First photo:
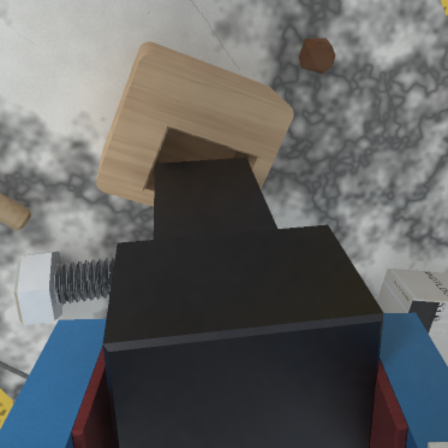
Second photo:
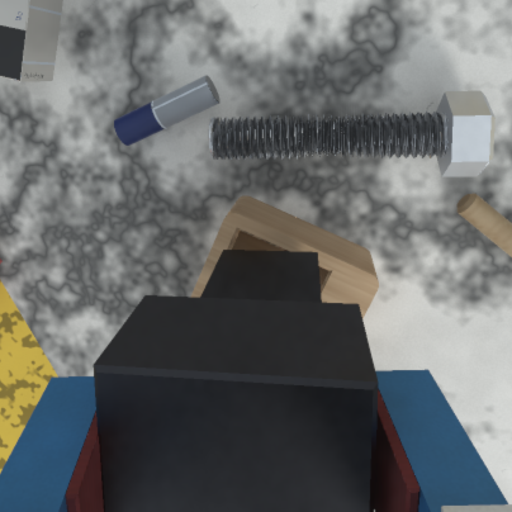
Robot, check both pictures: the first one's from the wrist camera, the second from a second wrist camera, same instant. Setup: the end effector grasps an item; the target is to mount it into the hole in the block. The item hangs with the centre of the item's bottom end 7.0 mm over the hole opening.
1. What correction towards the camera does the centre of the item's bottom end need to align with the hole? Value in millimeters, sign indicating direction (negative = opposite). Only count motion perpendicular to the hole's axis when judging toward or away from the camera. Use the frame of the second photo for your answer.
-3
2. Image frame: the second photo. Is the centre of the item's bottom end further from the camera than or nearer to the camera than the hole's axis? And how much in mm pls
nearer, 3 mm
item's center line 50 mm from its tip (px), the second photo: (260,337)
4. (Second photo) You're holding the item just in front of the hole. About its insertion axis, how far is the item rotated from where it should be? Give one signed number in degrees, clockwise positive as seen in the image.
-24°
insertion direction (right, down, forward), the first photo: [-0.17, -0.30, 0.94]
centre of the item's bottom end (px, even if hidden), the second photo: (270,279)
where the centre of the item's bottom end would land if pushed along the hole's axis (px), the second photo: (271,273)
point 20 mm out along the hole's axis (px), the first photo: (208,193)
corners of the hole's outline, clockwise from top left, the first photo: (168,128), (257,158), (232,215), (145,189)
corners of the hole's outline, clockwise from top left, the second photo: (237,230), (329,271), (300,330), (212,288)
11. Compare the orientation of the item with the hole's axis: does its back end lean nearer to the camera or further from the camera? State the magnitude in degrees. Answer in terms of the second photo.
nearer, 1°
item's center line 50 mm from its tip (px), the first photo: (214,253)
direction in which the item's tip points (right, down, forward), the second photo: [0.14, -0.16, 0.98]
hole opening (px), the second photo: (269,280)
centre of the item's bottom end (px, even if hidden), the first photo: (201,187)
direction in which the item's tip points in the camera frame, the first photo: [-0.13, -0.31, 0.94]
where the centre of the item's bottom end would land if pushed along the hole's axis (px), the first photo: (200,180)
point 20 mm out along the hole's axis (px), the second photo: (264,299)
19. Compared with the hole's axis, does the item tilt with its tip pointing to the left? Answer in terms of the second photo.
yes
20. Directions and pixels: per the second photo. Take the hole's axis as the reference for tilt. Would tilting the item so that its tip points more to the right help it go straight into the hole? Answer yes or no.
yes
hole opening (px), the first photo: (202,173)
